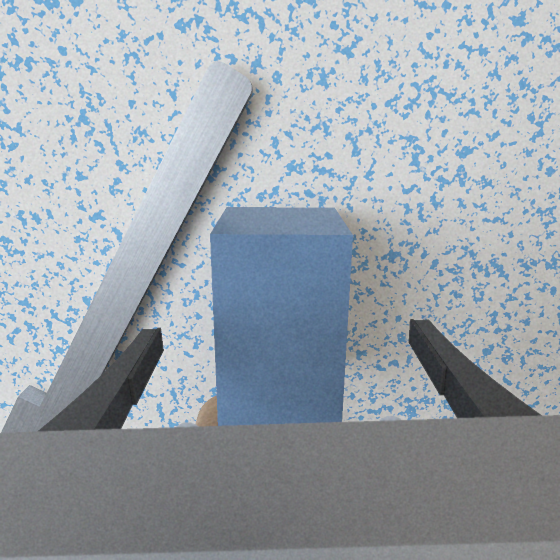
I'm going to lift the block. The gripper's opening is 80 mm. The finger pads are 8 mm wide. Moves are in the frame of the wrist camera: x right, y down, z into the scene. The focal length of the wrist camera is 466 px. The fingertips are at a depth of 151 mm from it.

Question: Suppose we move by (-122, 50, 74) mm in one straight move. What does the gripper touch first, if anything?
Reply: The block
